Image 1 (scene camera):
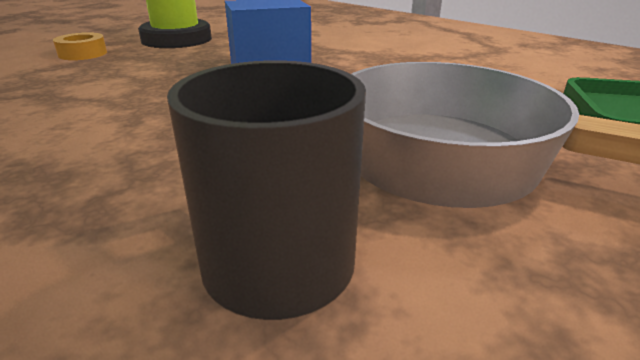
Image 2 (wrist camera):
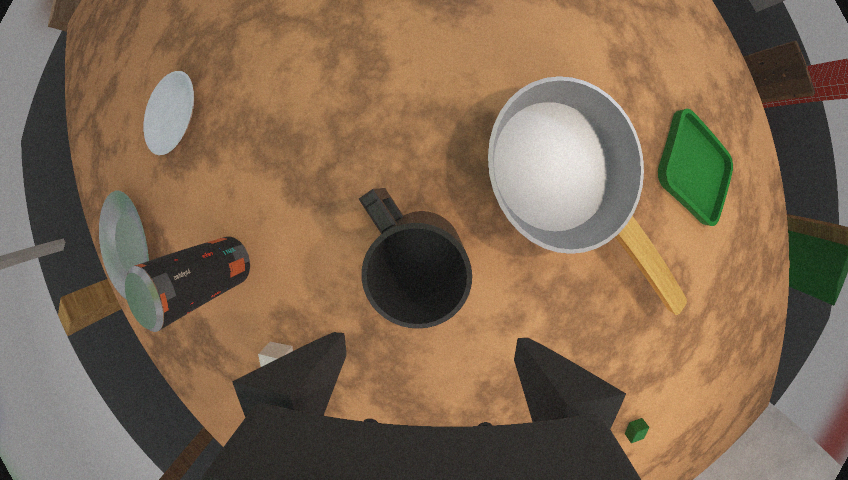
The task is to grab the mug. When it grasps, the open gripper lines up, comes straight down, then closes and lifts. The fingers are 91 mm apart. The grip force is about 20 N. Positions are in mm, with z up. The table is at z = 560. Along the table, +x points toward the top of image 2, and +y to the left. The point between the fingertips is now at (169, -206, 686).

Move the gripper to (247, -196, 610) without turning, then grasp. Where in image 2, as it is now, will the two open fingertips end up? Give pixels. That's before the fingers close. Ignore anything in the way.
(356, 192) and (483, 195)

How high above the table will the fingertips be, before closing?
50 mm

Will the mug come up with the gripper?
Yes.

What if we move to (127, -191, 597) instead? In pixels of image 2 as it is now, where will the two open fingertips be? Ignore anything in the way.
(362, 333) and (468, 337)

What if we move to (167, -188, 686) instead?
(316, 344) and (484, 354)

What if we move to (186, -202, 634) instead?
(359, 283) and (494, 287)

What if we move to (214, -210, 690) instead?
(342, 267) and (535, 271)

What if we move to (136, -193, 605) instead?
(361, 329) and (472, 333)

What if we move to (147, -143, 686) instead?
(256, 362) and (398, 382)

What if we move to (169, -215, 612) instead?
(385, 295) and (504, 298)

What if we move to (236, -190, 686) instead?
(305, 218) and (495, 222)
